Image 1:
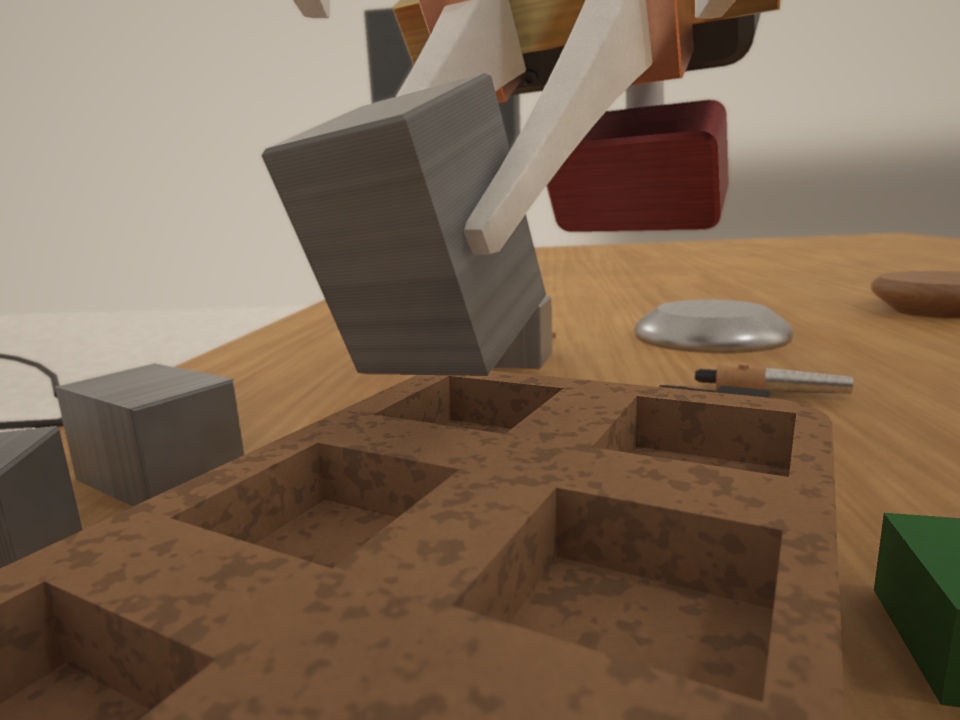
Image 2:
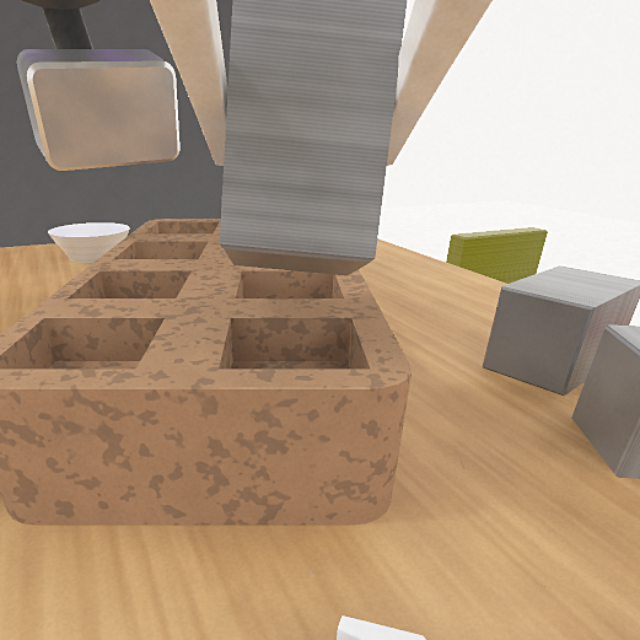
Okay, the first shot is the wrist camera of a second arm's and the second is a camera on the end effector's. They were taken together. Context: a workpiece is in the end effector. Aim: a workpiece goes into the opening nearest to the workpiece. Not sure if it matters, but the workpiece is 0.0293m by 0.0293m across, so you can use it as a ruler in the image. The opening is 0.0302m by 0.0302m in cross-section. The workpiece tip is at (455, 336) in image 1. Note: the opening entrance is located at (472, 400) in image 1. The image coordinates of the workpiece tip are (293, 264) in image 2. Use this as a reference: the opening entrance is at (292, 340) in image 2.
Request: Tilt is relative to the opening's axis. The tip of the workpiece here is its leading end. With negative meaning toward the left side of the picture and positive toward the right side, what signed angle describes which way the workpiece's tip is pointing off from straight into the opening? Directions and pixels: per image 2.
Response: -4°

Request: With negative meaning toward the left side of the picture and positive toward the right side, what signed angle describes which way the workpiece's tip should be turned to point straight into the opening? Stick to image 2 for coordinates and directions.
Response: +4°

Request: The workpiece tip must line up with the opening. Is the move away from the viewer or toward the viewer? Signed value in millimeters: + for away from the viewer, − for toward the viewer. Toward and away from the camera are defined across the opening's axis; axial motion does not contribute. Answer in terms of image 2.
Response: -5

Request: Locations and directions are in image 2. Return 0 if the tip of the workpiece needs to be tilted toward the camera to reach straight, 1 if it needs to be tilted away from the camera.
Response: 1

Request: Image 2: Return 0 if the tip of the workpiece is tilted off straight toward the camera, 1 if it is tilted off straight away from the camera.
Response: 0

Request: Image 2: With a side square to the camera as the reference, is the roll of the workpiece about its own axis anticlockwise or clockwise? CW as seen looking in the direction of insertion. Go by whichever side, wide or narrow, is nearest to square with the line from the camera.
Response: Anticlockwise
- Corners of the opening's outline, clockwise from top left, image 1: (373, 414), (448, 375), (563, 388), (504, 434)
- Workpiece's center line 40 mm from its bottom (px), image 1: (387, 136)
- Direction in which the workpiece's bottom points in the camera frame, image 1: [0.27, 0.84, 0.47]
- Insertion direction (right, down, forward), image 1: [0.05, 0.97, 0.25]
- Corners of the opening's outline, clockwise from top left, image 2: (230, 318), (351, 318), (370, 368), (218, 368)
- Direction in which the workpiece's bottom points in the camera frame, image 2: [-0.09, 0.97, 0.24]
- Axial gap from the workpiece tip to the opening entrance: 15 mm
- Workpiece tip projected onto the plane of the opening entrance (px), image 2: (292, 332)
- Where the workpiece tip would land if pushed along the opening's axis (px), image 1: (459, 408)

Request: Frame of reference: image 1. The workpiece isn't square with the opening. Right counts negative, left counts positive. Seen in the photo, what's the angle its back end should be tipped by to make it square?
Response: -14°

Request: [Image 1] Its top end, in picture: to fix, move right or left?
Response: right
